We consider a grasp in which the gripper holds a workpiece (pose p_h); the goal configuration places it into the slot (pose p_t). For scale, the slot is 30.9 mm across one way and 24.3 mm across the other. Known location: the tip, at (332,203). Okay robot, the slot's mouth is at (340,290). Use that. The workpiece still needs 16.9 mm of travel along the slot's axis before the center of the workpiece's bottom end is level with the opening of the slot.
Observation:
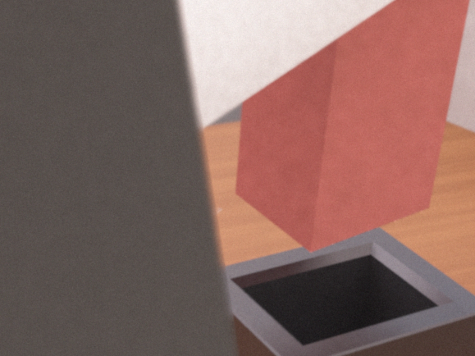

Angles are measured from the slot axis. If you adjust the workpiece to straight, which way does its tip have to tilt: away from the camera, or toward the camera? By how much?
Toward the camera, 6 degrees

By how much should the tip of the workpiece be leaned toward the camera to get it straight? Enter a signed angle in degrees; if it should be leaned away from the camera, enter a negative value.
6°

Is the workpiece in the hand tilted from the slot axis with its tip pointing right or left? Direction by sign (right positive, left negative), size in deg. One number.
-4

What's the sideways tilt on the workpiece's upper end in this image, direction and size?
Right, 4°

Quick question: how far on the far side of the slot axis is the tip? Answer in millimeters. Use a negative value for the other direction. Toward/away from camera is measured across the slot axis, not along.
3.4

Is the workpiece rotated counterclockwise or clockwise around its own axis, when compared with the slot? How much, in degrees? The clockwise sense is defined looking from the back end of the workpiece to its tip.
8 deg counterclockwise

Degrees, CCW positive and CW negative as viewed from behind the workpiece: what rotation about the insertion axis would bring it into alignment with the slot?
-8°

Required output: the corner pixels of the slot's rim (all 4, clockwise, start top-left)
(241,280), (371,247), (441,299), (305,339)

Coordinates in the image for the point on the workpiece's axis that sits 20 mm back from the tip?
(345,109)

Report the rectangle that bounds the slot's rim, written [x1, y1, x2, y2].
[241, 247, 441, 339]

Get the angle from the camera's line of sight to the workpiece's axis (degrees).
58

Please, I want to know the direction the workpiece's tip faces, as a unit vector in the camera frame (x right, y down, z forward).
[-0.08, 0.79, 0.60]

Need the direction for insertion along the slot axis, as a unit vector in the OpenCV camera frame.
[-0.03, 0.86, 0.52]

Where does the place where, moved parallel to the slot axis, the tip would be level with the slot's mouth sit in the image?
(327,280)
